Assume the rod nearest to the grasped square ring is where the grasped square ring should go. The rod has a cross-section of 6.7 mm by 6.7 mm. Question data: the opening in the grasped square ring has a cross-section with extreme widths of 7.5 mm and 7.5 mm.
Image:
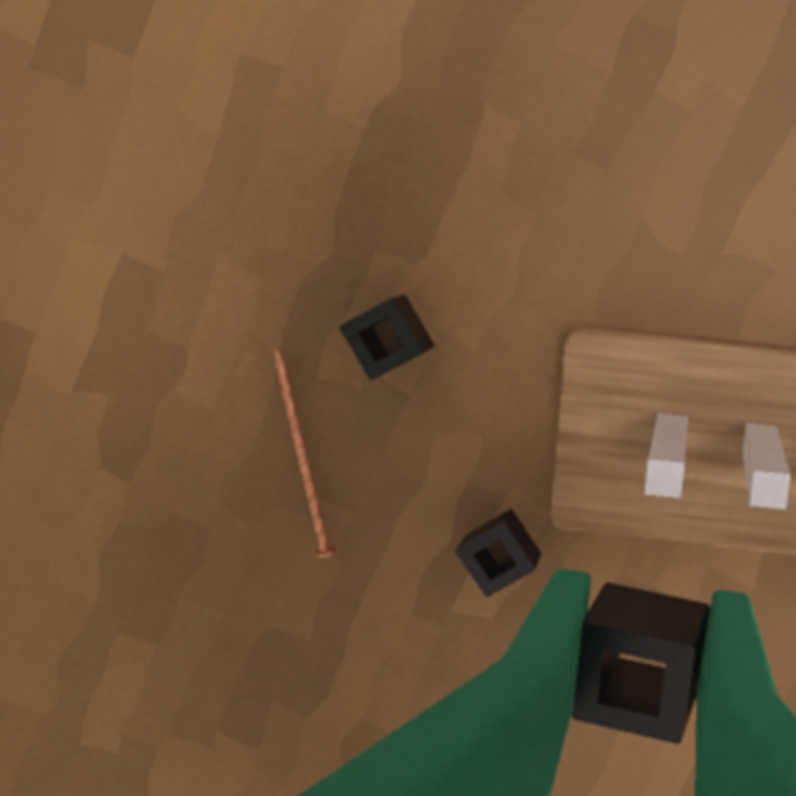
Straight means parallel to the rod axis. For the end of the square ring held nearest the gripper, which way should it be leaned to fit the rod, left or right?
right

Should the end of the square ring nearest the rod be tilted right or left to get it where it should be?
left

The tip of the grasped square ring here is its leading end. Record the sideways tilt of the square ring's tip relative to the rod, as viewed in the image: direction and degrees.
Right, 10°

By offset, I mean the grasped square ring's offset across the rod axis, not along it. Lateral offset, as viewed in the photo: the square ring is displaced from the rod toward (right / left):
Right

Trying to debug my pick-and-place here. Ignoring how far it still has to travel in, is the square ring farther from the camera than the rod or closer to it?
Farther

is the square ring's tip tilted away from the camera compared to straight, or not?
no

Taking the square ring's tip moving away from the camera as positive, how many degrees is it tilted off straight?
-8°

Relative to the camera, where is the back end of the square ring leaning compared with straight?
Away from the camera
